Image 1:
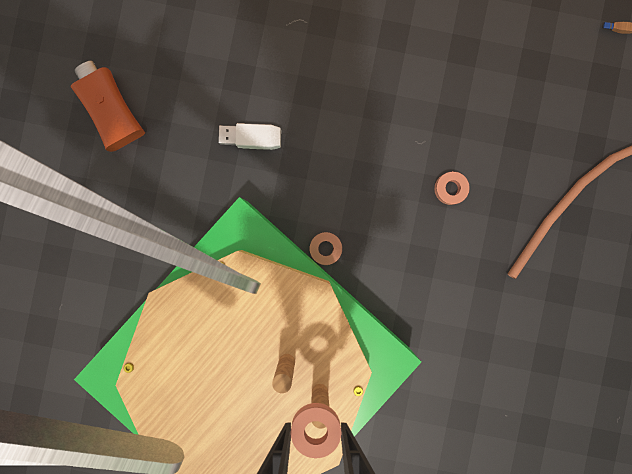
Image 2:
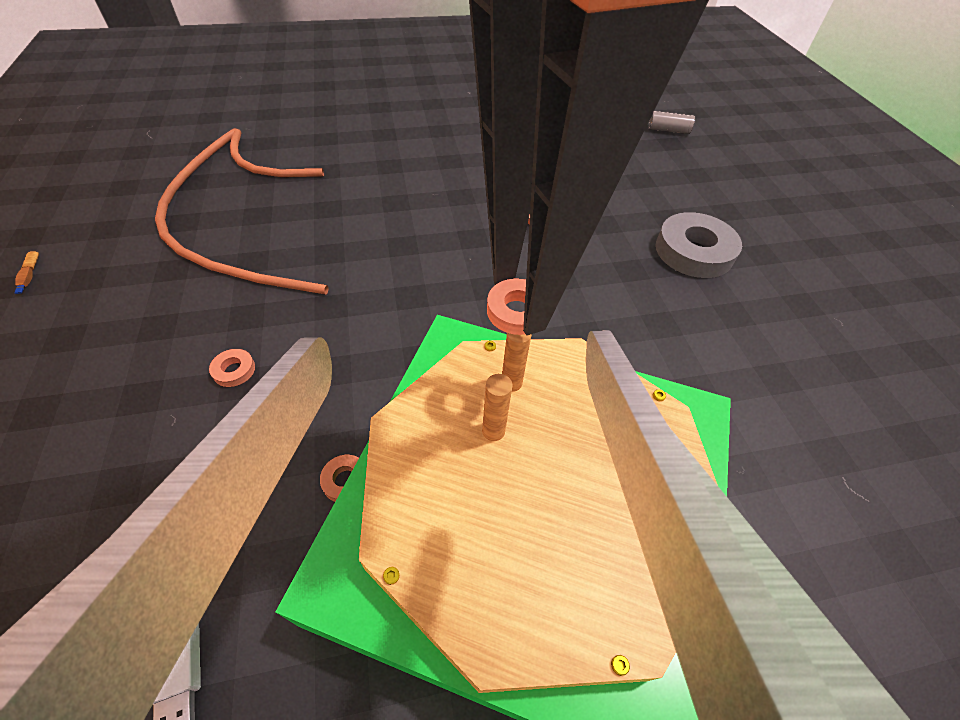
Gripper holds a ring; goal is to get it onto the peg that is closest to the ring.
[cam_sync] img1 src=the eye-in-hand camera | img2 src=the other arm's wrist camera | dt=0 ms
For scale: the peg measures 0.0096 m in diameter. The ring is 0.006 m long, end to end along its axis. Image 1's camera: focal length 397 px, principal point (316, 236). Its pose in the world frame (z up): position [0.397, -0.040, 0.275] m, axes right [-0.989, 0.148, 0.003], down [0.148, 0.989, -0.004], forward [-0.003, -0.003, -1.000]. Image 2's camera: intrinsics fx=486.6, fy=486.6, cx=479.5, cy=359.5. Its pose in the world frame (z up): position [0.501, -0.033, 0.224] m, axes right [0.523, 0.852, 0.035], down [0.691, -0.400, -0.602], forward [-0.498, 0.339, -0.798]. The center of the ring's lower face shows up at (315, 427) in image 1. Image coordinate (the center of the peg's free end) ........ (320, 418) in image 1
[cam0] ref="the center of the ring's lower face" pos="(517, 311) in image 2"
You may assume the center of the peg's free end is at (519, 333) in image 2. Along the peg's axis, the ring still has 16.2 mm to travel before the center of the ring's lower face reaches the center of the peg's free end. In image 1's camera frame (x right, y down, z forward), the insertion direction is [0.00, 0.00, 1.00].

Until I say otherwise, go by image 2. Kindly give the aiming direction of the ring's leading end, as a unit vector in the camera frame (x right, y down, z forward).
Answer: [-0.04, 0.60, 0.80]
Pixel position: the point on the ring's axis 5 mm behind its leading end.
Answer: (519, 301)
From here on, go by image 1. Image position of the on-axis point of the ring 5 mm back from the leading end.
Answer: (315, 432)
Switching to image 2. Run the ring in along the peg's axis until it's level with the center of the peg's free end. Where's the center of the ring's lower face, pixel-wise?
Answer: (513, 340)
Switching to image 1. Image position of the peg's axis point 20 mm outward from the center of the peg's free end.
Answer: (321, 439)
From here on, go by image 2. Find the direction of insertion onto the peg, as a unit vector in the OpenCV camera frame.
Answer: [-0.03, 0.60, 0.80]
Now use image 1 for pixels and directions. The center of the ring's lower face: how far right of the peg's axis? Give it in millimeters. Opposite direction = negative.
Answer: -2
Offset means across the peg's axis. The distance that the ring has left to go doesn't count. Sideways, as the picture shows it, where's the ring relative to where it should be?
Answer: Too far left
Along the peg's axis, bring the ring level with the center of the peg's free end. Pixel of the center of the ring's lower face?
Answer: (315, 411)
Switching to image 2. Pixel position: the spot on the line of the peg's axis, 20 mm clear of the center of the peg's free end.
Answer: (524, 296)
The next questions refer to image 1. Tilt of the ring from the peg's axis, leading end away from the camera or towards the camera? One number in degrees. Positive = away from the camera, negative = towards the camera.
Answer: 0
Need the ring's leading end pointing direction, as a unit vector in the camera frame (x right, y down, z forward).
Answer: [0.00, 0.00, 1.00]
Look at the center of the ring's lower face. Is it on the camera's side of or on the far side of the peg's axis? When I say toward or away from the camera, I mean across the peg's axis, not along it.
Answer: Camera's side
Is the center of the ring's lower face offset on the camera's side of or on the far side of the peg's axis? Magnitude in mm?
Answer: Camera's side, 4 mm
